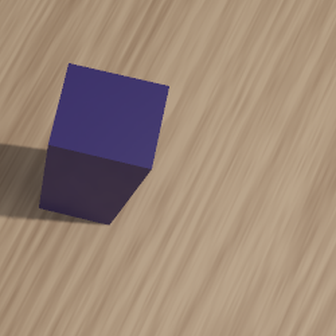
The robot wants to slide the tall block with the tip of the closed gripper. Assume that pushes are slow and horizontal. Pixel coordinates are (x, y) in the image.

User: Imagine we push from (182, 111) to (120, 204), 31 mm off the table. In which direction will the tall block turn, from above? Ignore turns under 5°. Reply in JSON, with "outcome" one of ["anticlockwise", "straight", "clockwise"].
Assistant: {"outcome": "clockwise"}
